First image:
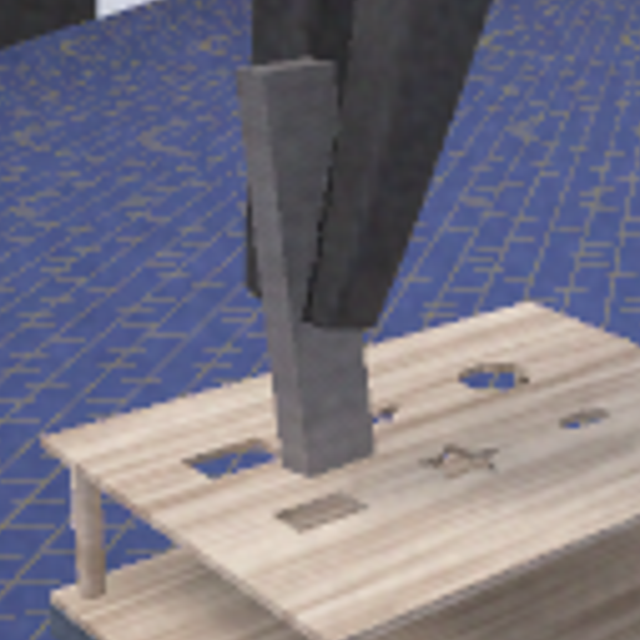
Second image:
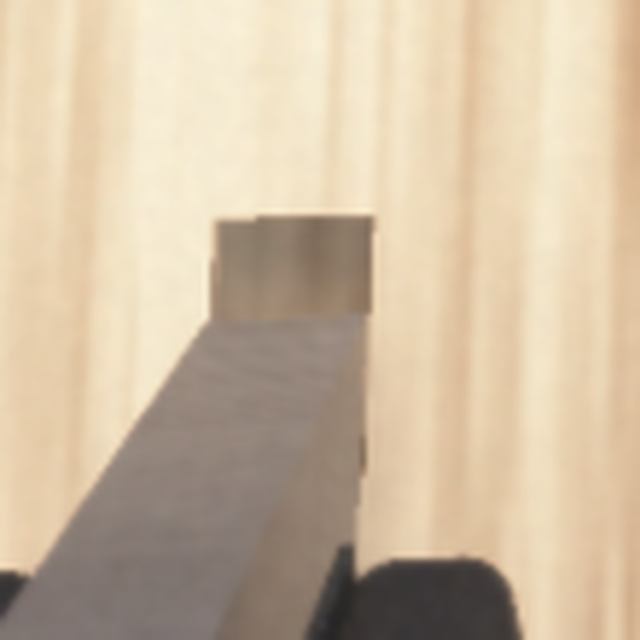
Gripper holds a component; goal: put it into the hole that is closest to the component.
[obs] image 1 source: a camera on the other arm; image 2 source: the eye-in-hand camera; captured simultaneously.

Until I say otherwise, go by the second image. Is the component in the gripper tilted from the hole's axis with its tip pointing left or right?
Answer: Left
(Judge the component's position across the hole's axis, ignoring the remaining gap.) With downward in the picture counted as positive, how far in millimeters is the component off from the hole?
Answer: +2.8 mm
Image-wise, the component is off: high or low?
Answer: Low
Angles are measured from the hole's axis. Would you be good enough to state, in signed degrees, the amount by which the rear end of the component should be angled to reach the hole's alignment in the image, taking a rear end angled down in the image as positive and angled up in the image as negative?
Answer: +2°
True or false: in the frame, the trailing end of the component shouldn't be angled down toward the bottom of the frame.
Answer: False
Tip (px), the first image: (329, 461)
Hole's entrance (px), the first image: (321, 511)
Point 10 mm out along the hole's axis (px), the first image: (320, 457)
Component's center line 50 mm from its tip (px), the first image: (297, 177)
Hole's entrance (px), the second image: (288, 346)
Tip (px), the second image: (278, 453)
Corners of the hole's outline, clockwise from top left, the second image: (212, 217), (374, 213), (364, 477), (200, 481)
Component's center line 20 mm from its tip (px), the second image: (203, 604)
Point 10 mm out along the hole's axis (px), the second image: (235, 411)
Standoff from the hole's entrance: 0.0077 m
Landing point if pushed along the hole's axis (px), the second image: (317, 400)
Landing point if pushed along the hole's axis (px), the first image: (330, 502)
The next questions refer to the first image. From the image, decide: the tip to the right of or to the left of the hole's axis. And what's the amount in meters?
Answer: Right, 0.0015 m
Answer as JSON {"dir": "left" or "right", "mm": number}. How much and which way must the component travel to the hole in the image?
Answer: {"dir": "left", "mm": 1.5}
